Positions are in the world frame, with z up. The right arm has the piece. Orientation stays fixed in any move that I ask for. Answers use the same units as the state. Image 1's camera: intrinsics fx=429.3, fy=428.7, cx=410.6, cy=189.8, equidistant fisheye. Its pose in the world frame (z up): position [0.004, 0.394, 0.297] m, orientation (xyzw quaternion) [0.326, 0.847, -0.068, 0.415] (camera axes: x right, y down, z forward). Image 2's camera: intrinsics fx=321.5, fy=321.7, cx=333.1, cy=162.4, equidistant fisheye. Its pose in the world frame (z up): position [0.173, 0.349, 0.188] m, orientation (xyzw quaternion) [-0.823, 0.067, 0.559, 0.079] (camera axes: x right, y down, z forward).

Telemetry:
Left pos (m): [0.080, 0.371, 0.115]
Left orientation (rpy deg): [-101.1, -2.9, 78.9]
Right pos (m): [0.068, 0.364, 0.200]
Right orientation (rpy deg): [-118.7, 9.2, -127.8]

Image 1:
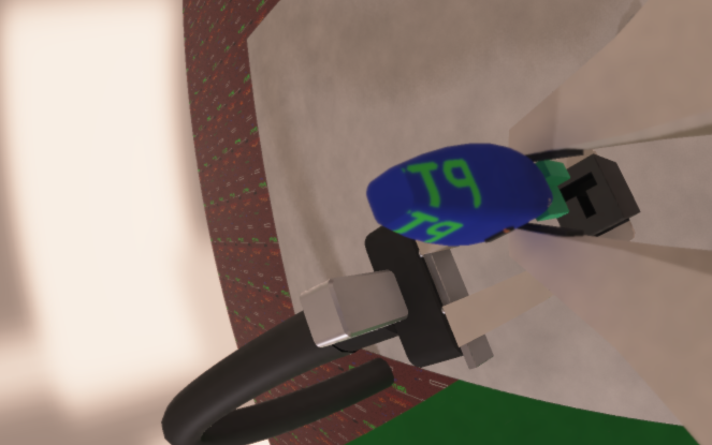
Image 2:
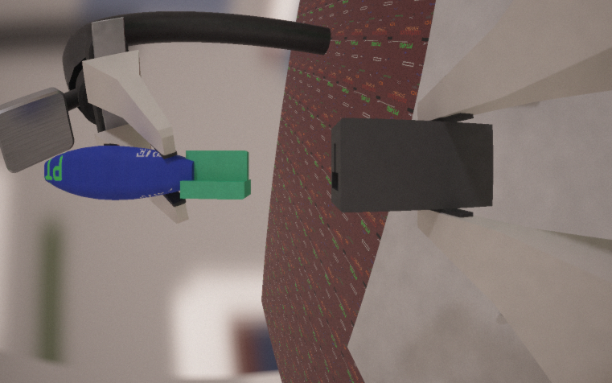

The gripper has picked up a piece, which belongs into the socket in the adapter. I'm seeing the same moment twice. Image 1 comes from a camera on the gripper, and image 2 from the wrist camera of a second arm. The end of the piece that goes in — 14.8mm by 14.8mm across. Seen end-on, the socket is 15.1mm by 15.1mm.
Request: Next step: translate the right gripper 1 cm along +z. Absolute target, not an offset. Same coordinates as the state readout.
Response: [0.068, 0.364, 0.210]
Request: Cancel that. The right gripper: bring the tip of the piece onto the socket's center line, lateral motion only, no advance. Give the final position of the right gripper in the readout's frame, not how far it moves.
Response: [0.067, 0.367, 0.200]
